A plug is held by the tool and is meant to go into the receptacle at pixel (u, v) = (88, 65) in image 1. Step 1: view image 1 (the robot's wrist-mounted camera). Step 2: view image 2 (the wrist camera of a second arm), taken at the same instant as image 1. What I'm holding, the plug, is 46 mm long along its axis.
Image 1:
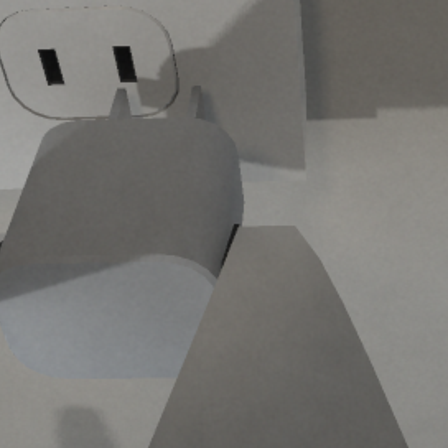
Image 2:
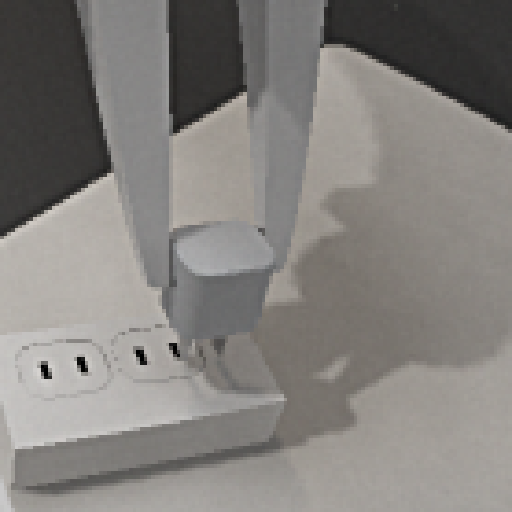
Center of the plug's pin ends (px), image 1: [161, 100]

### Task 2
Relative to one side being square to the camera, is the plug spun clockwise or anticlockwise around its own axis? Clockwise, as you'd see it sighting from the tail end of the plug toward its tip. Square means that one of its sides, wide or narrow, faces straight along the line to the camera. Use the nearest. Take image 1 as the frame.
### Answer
Anticlockwise
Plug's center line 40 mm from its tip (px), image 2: [220, 261]
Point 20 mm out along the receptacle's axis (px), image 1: [62, 147]
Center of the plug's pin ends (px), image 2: [199, 352]

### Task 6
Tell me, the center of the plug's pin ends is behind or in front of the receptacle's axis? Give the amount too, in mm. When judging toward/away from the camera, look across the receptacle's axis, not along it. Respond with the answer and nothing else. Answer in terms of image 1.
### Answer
Behind, 0.7 mm
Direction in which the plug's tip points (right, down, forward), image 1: [0.04, -0.59, 0.81]
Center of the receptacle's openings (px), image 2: [158, 353]
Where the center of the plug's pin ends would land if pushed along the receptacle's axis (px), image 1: [164, 87]
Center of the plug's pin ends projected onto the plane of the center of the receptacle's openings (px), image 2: [197, 359]
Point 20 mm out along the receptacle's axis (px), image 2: [168, 311]

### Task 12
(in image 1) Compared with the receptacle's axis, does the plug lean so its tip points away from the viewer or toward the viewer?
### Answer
Away

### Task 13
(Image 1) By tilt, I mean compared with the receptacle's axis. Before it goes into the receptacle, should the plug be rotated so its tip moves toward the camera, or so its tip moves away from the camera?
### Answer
It should be rotated so its tip moves toward the camera.
